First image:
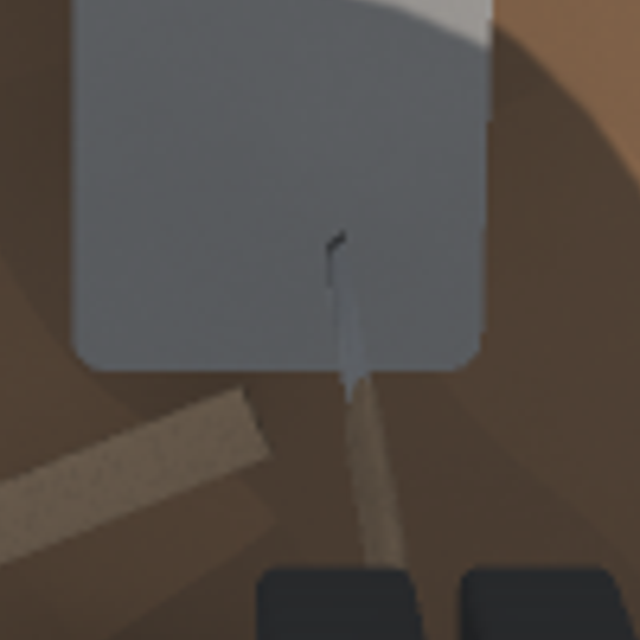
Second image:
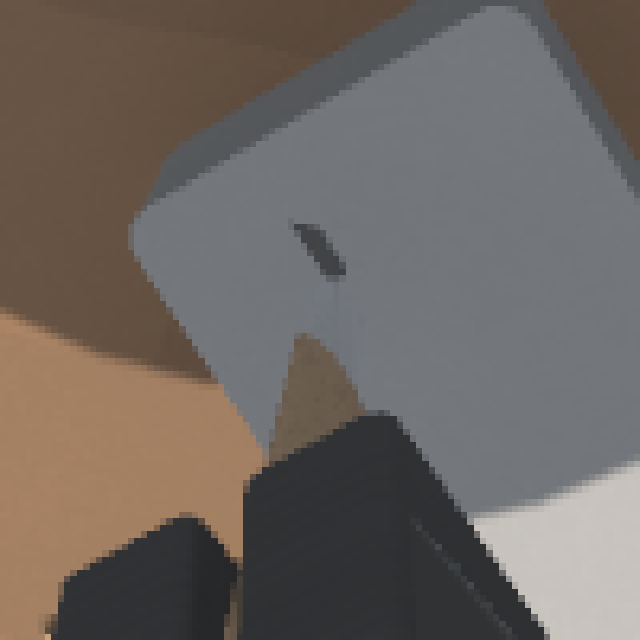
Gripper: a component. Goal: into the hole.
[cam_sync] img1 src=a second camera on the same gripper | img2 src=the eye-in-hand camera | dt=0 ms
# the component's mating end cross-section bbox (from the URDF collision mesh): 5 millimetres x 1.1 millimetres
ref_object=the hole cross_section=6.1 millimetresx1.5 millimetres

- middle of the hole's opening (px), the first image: x=335, y=265
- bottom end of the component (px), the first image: x=336, y=272
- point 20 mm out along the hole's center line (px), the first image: x=370, y=472
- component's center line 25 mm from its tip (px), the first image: x=385, y=553
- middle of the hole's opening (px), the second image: x=323, y=253
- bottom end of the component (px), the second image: x=345, y=301
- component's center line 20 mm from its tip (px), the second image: x=324, y=414
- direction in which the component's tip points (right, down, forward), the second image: [0.10, -0.33, 0.94]
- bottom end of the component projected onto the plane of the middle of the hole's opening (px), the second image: x=349, y=281
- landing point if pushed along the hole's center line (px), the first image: x=329, y=233
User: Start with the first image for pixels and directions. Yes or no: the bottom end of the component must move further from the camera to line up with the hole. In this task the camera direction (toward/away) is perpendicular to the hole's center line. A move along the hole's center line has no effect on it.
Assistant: yes
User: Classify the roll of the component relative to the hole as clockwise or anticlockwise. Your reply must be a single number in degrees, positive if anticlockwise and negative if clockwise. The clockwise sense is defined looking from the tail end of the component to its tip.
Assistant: 0
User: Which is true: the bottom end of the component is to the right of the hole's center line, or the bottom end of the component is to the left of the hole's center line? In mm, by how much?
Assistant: 0.0 mm
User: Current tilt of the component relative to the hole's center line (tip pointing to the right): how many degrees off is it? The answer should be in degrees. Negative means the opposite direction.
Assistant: 0
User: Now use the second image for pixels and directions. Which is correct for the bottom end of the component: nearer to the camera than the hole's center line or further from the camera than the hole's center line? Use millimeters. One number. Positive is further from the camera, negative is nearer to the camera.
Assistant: 1.6
